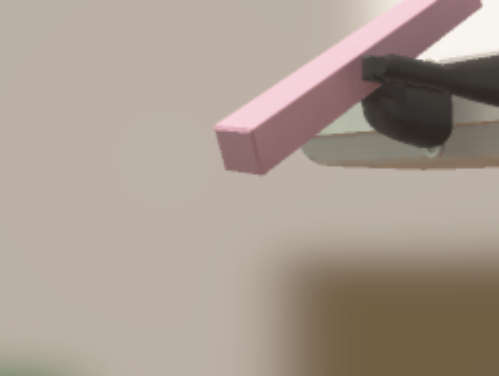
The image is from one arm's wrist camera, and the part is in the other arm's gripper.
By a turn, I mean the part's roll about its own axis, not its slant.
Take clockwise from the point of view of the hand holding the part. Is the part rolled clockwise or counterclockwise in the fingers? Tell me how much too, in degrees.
counterclockwise, 8.1°
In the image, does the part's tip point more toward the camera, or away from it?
toward
